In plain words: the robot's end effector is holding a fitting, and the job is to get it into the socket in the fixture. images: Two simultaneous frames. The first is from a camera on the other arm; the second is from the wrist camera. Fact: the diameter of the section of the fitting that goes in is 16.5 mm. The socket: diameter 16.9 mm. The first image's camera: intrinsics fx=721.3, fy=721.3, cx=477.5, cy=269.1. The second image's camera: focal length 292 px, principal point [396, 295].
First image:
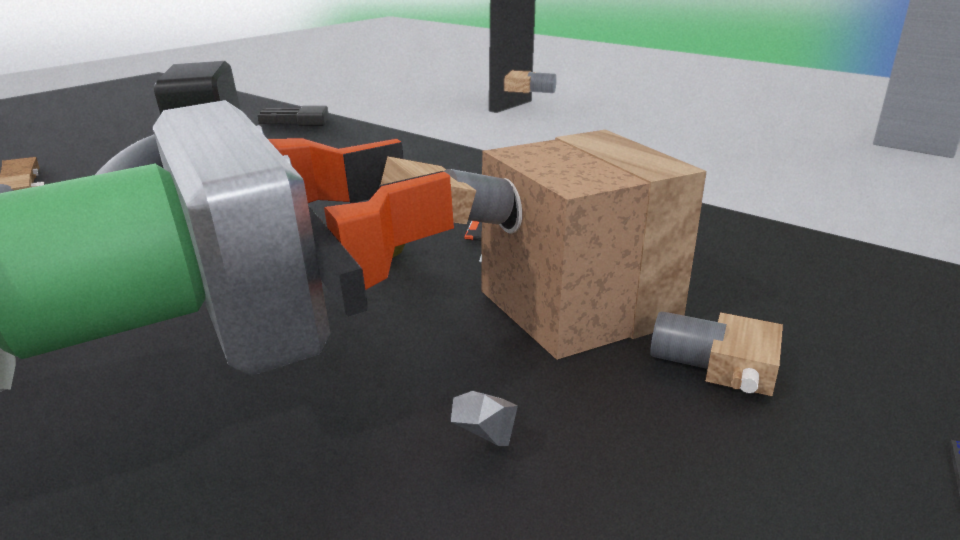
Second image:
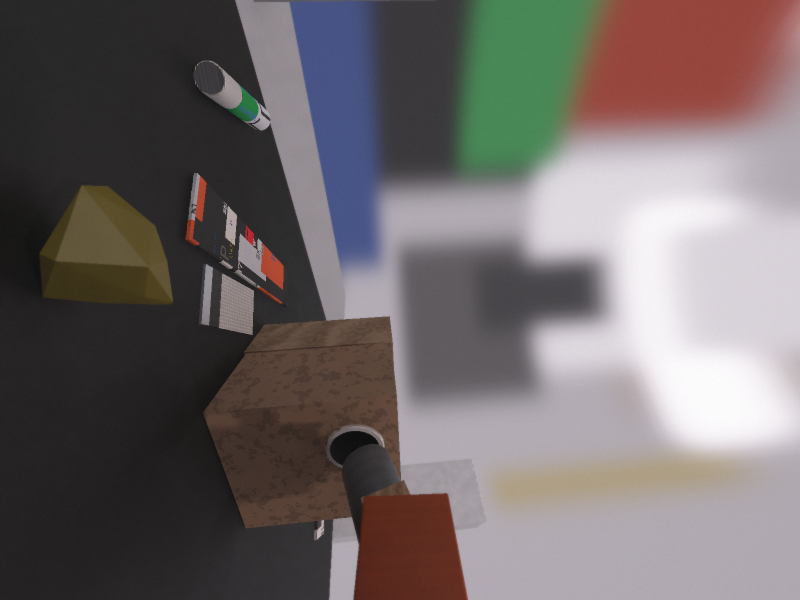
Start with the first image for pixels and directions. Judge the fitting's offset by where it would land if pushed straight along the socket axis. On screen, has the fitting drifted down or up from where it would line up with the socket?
Up

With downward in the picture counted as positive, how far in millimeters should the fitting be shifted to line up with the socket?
+1.9 mm

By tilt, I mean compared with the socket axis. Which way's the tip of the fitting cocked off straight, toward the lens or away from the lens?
Away

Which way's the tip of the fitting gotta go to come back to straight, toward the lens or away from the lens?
Toward

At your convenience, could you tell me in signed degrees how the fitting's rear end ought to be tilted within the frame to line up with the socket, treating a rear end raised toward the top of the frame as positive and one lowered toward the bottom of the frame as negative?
-16°

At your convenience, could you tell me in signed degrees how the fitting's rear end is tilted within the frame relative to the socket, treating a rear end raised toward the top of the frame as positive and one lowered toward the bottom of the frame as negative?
+16°

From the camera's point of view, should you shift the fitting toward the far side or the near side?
The far side

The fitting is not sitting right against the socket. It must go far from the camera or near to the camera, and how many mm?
Far from the camera, by 4.0 mm.

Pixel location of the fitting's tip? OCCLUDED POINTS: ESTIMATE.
[501, 201]

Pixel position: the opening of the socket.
[505, 206]

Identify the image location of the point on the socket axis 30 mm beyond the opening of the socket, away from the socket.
[430, 221]

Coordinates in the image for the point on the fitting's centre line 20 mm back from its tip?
[453, 194]

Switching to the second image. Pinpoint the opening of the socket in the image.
[354, 449]

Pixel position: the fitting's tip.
[365, 463]

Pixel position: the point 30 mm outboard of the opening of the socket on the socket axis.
[347, 554]

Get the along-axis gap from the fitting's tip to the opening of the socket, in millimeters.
3.2 mm

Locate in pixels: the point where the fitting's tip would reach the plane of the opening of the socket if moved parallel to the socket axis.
[365, 454]

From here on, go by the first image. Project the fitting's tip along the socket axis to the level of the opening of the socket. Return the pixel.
[509, 200]
